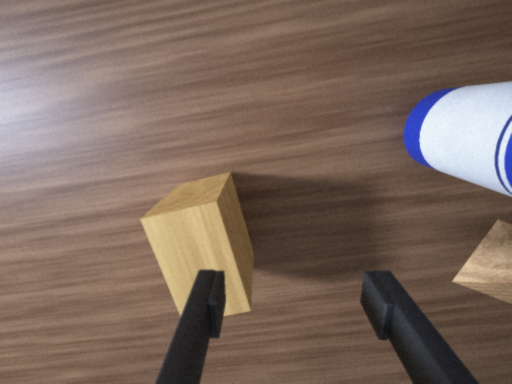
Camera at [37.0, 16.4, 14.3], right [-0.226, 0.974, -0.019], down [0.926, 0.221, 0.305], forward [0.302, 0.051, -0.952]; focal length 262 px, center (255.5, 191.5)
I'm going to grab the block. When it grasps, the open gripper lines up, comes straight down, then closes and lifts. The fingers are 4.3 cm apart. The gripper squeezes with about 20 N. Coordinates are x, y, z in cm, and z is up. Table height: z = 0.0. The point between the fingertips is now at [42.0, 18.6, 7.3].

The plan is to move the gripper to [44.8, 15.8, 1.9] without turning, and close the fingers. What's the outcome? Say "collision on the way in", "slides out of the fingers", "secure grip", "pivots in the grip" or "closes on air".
secure grip
